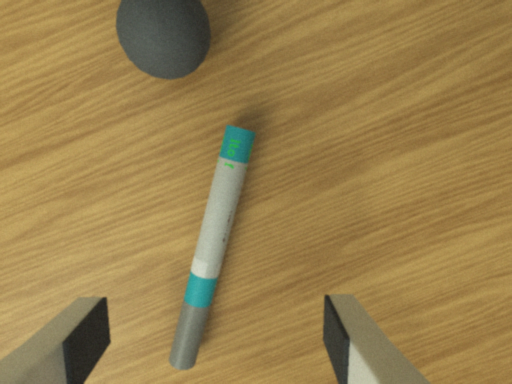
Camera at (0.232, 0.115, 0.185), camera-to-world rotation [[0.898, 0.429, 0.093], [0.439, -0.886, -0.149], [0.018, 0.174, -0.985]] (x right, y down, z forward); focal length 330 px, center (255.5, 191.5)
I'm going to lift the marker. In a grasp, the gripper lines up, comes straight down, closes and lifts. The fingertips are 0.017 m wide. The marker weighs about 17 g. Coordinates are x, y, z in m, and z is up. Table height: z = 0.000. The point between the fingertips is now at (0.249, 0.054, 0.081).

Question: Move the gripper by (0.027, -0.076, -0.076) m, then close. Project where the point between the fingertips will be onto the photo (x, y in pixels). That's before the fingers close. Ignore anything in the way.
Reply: (216, 370)

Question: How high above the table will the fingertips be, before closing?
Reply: 0.004 m

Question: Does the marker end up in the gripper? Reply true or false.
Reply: false

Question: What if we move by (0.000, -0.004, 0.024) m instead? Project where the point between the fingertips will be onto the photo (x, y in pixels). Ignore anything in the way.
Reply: (202, 378)

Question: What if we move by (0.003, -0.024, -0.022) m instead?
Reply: (205, 339)
